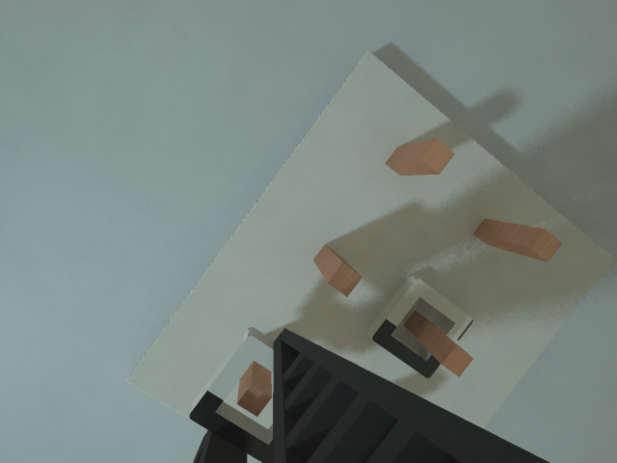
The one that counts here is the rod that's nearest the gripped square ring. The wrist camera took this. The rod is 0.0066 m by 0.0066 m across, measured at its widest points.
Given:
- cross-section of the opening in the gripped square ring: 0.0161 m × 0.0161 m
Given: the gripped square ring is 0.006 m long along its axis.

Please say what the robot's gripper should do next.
It's lined up and straight, so guide it straight on.

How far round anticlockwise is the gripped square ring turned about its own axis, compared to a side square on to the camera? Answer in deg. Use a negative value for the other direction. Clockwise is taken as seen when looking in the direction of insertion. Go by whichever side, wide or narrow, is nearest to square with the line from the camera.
-35

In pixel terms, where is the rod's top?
x=254, y=400

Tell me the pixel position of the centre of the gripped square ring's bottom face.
x=261, y=390

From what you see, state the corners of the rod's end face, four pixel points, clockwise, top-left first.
x=251, y=384, x=272, y=397, x=257, y=417, x=236, y=404

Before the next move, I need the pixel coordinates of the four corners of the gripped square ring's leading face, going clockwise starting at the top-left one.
x=250, y=324, x=329, y=377, x=272, y=452, x=191, y=403

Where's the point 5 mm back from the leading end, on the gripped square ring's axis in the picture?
x=261, y=400

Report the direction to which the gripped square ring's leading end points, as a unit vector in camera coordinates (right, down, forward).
[-0.10, -0.13, 0.99]

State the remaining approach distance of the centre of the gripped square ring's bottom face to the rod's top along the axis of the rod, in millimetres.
0.3 mm

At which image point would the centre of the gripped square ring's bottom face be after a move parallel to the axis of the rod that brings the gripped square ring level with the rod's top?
x=261, y=389
